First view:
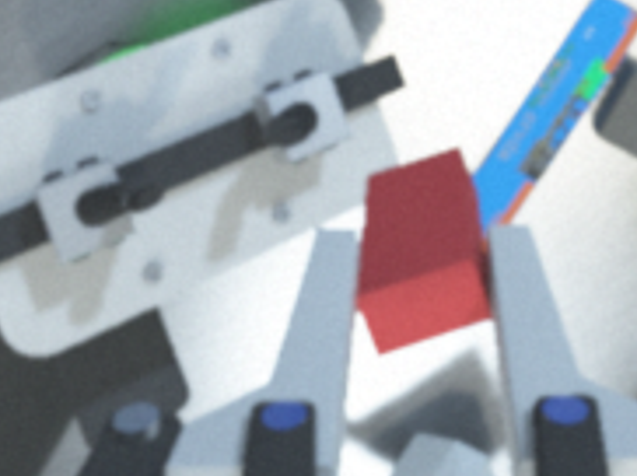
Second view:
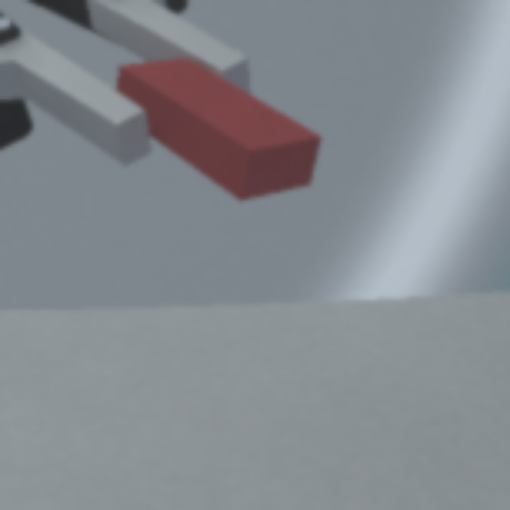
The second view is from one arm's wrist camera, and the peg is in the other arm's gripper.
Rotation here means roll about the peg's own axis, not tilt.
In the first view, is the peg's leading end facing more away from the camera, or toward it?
Away
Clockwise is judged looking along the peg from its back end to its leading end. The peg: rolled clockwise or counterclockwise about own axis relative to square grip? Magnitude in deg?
19 deg counterclockwise
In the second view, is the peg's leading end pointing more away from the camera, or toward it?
Toward
